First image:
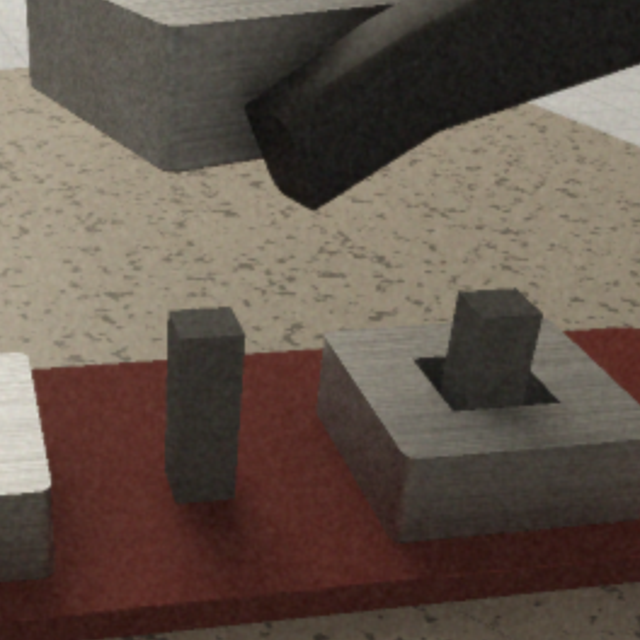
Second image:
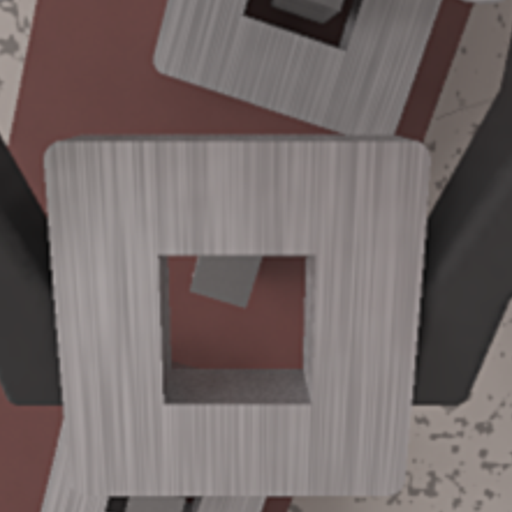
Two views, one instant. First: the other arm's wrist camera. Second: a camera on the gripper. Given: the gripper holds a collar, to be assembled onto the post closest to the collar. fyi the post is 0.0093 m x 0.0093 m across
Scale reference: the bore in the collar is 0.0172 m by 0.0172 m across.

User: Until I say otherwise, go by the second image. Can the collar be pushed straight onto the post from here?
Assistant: No. Twist the collar 17 degrees clockwise, as seen from its rear end. Then push it straight on.

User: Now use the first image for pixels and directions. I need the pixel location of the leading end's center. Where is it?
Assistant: [232, 105]

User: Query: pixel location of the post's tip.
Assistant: [206, 322]

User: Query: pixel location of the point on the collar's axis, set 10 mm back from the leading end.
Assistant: [237, 21]

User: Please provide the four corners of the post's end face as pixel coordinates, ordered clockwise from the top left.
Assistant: [168, 310], [230, 306], [245, 334], [180, 339]

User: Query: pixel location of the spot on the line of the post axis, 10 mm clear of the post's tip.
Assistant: [209, 256]

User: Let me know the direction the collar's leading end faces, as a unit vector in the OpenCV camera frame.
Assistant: [-0.01, 0.82, 0.58]

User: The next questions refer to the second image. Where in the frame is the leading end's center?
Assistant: [237, 303]

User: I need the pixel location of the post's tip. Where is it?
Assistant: [226, 271]

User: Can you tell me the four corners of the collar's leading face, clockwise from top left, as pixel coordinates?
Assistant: [67, 134], [407, 134], [385, 450], [88, 450]

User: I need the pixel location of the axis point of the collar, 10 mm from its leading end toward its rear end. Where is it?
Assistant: [237, 321]

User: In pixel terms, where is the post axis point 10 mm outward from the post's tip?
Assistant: [225, 283]

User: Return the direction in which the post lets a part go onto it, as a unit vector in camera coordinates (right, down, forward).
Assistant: [0.00, -0.40, 0.92]

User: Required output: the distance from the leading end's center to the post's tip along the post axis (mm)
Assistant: 30.6 mm

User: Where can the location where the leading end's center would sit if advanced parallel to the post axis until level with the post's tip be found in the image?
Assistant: [237, 261]

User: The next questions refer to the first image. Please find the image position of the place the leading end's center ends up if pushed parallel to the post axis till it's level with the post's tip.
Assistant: [221, 325]
